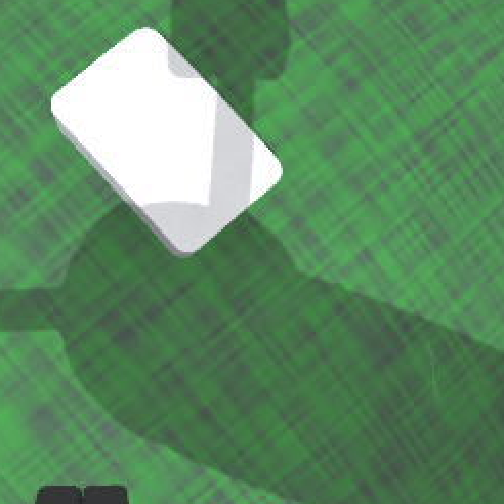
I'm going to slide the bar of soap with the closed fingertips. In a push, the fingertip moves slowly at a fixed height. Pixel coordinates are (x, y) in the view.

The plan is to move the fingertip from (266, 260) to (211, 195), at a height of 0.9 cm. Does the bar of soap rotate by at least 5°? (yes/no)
no
